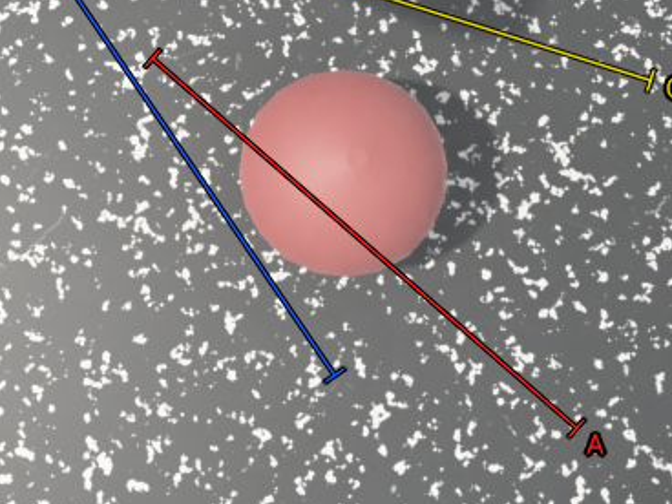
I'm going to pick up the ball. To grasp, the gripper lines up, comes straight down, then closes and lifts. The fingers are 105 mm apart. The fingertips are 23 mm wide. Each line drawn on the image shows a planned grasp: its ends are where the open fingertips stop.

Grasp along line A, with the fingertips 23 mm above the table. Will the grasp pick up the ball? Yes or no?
Yes
